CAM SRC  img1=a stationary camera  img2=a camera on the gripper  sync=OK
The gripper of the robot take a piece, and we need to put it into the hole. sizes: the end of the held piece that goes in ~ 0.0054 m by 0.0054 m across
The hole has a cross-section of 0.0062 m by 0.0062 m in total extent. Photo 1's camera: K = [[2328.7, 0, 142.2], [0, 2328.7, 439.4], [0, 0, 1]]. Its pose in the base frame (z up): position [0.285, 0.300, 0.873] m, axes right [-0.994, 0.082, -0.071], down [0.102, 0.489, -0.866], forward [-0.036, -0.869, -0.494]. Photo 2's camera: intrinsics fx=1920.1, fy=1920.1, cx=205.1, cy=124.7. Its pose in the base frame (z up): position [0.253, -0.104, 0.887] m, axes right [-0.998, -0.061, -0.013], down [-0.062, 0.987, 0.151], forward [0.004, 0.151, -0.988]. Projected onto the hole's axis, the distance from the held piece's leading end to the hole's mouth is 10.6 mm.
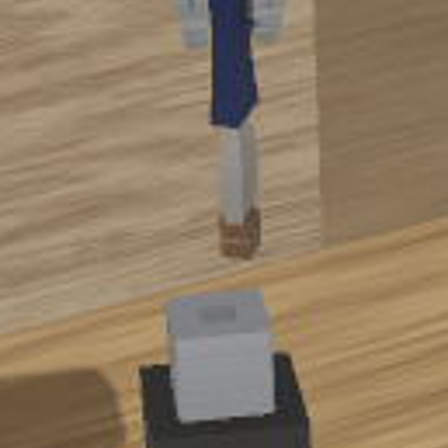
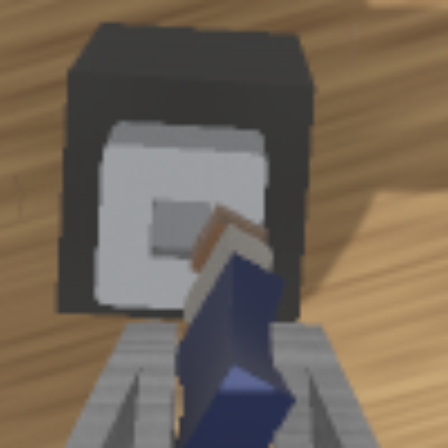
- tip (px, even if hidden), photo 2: (228, 237)
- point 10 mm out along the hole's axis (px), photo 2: (177, 250)
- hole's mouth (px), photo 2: (180, 229)
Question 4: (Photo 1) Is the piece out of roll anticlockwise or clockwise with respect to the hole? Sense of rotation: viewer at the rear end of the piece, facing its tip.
clockwise
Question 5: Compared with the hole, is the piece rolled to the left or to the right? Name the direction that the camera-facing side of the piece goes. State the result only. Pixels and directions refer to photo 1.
left
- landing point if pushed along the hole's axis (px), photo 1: (244, 306)
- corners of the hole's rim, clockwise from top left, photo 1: (198, 307), (232, 304), (236, 320), (201, 323)
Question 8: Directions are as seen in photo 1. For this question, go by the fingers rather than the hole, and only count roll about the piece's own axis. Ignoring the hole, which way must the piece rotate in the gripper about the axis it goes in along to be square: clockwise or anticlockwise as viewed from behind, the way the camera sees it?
anticlockwise
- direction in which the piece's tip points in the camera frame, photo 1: [0.06, 0.84, 0.54]
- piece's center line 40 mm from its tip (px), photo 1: (231, 37)
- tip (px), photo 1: (241, 252)
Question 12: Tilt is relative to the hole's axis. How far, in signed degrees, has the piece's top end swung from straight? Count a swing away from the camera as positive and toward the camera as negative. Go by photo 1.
-3.4°
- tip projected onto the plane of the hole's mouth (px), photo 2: (228, 216)
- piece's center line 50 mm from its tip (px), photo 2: (226, 418)
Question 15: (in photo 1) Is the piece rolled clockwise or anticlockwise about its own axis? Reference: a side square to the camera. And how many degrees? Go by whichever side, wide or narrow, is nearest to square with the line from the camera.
Unclear from this view: somewhere between 60.0 degrees clockwise and 8.0 degrees clockwise. I'd look again from closer, or from another side.
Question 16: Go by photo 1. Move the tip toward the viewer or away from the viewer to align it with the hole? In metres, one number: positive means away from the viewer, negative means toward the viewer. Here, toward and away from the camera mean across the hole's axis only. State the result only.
-0.0022
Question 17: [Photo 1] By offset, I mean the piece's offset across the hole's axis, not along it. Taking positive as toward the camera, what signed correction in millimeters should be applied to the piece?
+2.2 mm
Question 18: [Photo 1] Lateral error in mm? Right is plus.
4.7 mm
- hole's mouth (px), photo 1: (217, 313)
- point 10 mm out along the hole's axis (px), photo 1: (214, 262)
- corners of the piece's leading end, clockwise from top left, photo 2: (219, 204), (261, 228), (237, 269), (194, 246)
